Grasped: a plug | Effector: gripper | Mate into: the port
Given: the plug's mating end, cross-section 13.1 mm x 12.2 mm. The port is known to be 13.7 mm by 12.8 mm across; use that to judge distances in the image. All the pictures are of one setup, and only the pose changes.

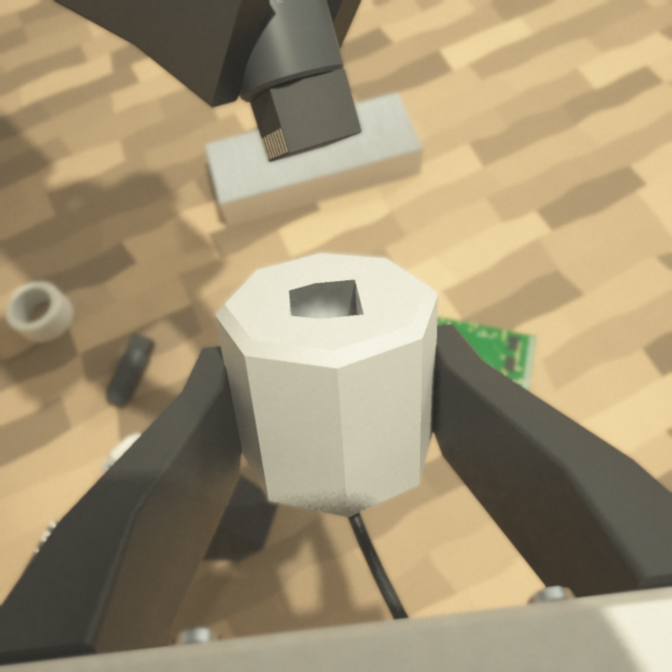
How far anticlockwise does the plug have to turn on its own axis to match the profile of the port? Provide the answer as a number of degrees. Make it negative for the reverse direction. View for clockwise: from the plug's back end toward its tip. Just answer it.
-26

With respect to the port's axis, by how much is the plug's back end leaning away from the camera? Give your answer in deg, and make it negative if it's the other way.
17

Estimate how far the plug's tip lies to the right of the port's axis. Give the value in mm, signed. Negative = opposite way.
-0.1

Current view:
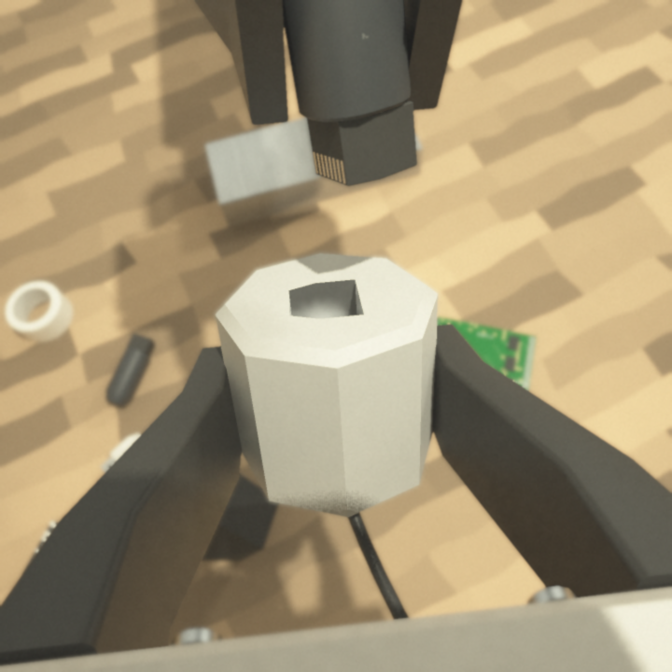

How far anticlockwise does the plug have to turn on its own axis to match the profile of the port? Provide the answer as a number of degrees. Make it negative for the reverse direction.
-29

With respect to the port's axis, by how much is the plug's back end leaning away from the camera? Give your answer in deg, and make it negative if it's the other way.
-1

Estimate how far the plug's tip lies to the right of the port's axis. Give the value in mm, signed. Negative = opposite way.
7.8

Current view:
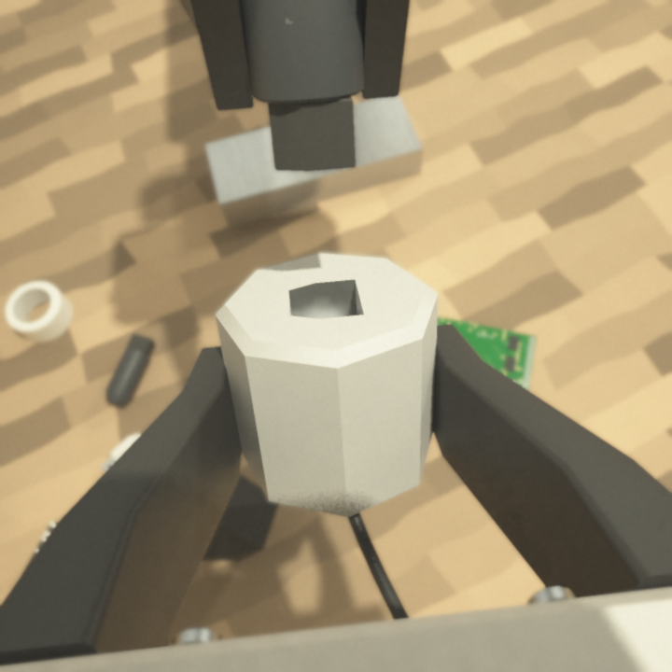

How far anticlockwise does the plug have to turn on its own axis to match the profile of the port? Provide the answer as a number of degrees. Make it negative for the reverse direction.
0

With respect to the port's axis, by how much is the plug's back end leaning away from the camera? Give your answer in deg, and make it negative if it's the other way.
0

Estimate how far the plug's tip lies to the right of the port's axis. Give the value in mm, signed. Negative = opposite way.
0.0

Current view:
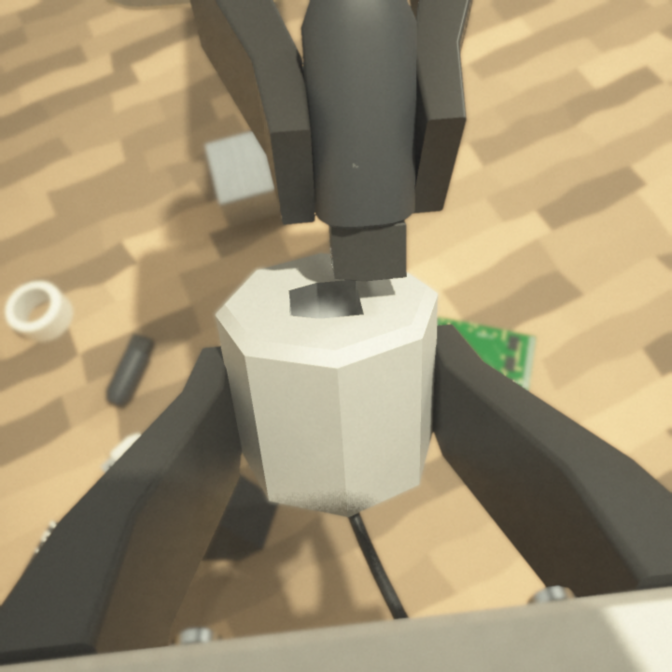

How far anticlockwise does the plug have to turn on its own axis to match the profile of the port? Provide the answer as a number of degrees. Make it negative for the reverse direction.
0

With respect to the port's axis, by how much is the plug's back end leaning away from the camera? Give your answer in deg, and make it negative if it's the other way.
0

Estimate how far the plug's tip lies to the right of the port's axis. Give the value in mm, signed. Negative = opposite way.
7.9

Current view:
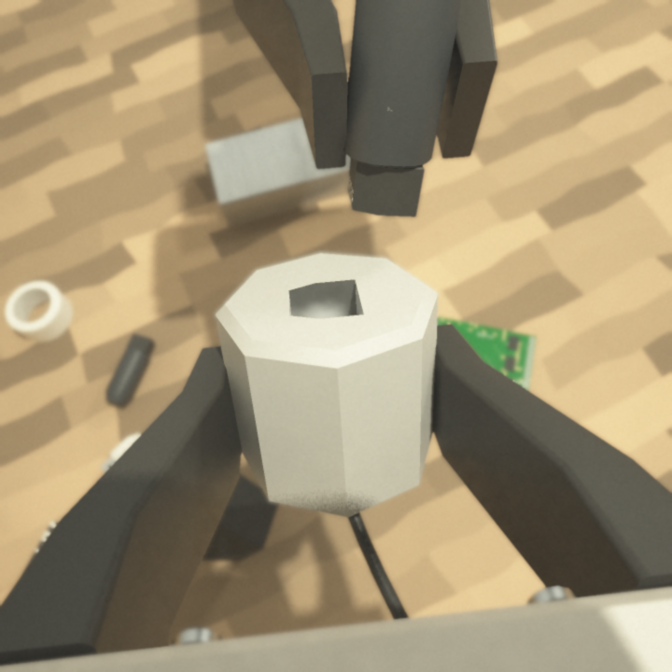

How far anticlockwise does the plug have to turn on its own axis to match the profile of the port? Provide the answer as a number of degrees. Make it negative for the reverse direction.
0

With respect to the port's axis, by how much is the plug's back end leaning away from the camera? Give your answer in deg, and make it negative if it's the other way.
-6

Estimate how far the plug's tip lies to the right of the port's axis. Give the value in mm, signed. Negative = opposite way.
11.4

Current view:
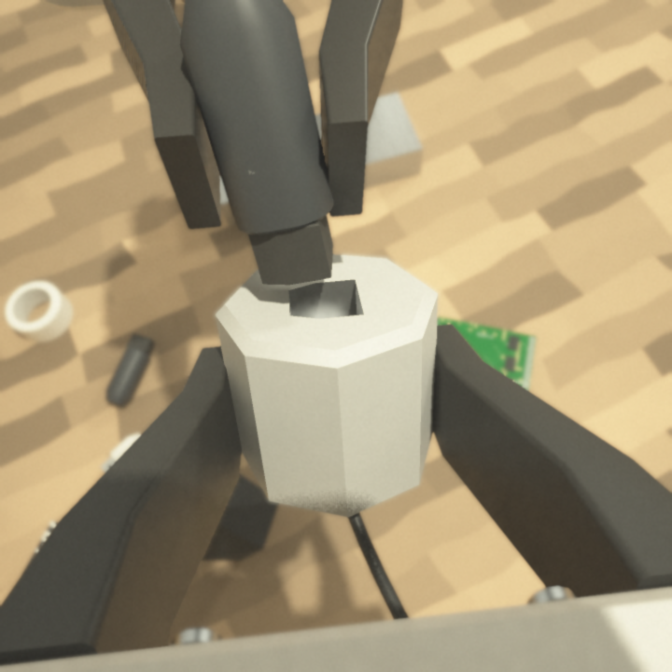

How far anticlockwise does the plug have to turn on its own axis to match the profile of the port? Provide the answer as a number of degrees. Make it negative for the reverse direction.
6

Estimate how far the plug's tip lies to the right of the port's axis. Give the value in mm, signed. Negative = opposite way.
-4.0

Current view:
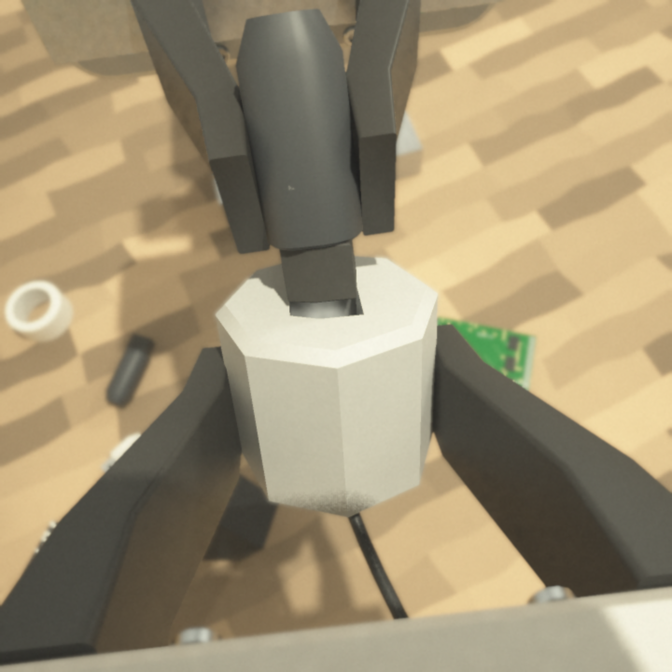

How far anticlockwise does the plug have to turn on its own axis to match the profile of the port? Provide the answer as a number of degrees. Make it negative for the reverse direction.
6

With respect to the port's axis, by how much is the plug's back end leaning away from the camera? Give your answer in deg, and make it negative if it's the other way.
7

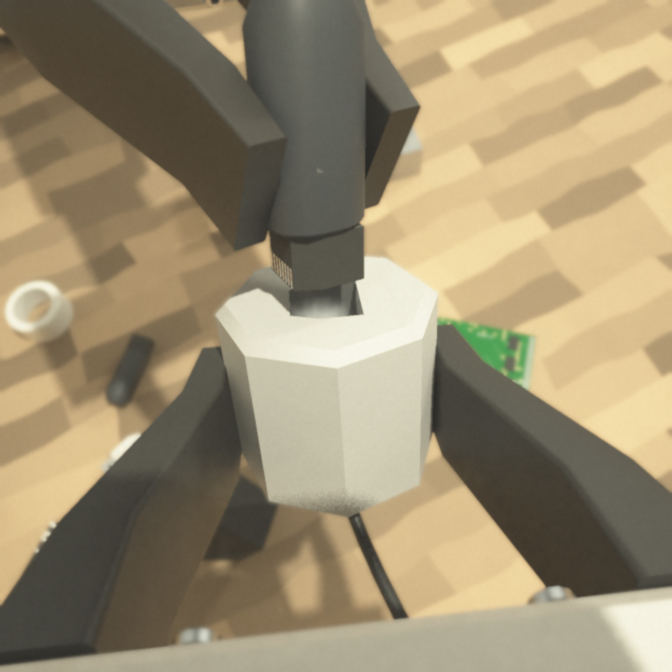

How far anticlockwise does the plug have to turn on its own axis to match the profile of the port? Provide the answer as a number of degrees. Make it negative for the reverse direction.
-23

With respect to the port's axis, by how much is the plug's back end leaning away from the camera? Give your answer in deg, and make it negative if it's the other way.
-1

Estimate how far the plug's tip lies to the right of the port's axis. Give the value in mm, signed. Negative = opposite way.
-1.3
